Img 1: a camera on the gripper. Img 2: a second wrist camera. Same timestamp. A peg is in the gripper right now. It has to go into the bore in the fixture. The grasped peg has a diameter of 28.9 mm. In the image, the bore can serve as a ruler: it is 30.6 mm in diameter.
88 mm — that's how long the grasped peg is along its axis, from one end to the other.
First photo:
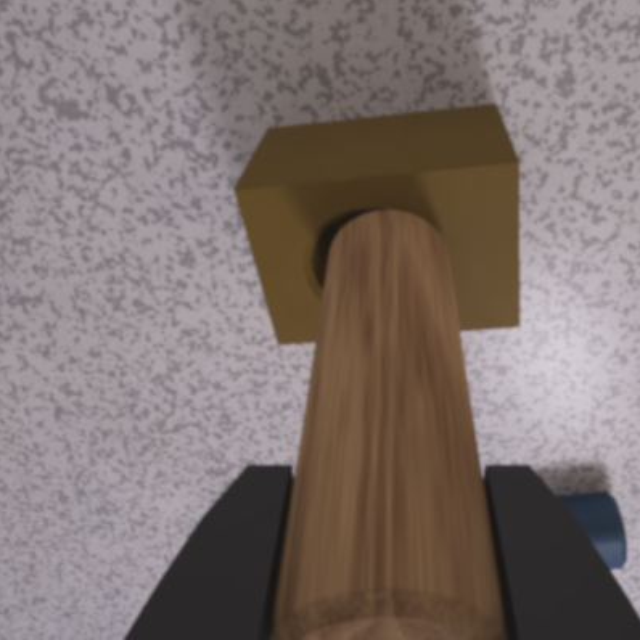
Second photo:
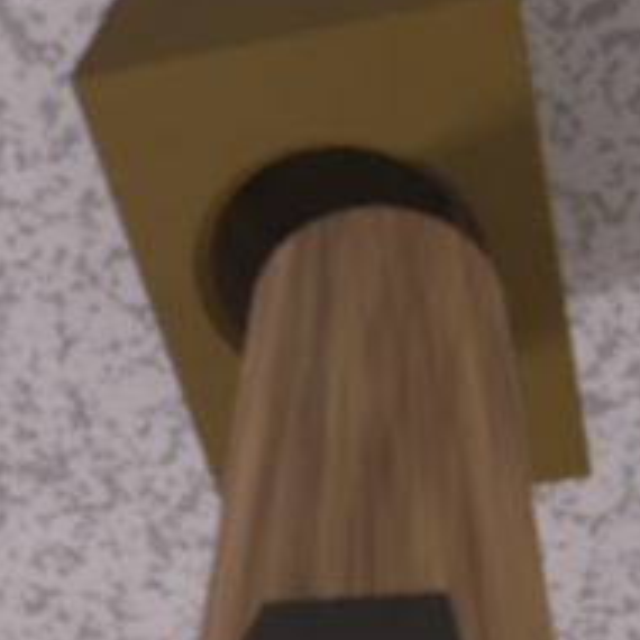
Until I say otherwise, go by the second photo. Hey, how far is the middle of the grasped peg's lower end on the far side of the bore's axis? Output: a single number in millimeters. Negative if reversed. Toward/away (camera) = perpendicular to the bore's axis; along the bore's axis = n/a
3.9
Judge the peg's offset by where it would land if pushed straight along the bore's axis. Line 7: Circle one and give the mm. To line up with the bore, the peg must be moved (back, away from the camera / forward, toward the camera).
Forward, toward the camera, 3.9 mm
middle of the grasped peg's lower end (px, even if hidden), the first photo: [388, 257]
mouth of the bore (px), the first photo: [371, 268]
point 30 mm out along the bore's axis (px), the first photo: [363, 349]
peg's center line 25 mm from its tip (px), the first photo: [388, 324]
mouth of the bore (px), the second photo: [340, 272]
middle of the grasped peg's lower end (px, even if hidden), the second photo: [378, 307]
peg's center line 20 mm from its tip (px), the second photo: [378, 415]
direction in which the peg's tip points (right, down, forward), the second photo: [0.00, -0.53, 0.85]
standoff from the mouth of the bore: 1.4 mm
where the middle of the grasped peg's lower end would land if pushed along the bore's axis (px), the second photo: [378, 301]
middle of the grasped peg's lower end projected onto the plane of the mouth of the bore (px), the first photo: [388, 254]
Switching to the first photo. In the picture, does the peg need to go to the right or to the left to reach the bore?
It needs to go to the left.
